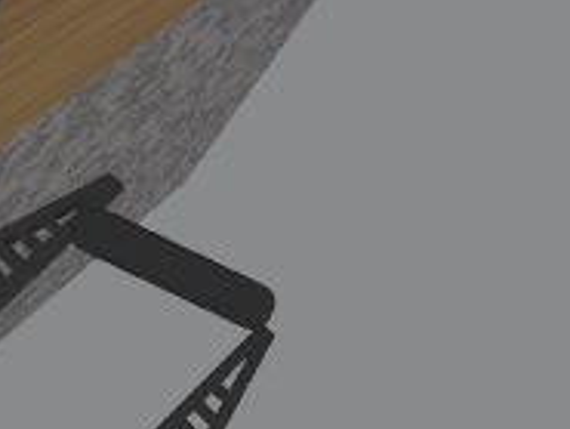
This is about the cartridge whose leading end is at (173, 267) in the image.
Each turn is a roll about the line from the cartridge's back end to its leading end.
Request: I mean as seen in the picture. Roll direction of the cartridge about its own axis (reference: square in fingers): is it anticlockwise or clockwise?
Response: Anticlockwise
